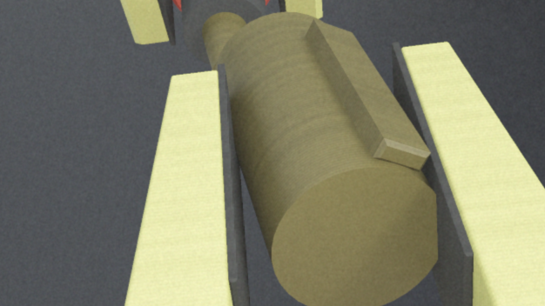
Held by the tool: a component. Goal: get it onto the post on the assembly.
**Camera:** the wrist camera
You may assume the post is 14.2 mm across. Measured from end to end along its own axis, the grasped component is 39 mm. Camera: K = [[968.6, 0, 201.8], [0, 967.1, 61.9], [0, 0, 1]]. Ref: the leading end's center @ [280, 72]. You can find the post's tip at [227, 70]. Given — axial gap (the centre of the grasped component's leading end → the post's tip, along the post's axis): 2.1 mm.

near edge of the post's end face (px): [226, 58]
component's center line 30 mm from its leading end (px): [337, 195]
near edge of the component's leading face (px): [274, 12]
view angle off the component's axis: 31°
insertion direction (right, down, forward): [-0.01, -0.54, 0.84]
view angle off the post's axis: 34°
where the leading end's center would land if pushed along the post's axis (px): [279, 64]
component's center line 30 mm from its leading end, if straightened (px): [302, 217]
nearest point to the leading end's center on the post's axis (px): [228, 79]
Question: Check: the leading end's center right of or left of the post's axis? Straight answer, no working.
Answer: right
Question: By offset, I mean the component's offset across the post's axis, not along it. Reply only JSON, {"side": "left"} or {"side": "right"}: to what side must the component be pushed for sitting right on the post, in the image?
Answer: {"side": "left"}
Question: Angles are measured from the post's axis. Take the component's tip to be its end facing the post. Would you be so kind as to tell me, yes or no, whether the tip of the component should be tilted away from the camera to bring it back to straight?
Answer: No
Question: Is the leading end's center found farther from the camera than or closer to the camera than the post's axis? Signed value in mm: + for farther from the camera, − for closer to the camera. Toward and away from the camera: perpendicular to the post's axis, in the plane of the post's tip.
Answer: -0.2
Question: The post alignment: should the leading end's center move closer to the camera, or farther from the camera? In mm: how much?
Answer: farther, 0.2 mm
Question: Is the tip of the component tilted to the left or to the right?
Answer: The tip is tilted to the left.
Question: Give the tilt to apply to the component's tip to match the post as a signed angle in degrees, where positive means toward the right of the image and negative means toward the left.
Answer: +8°
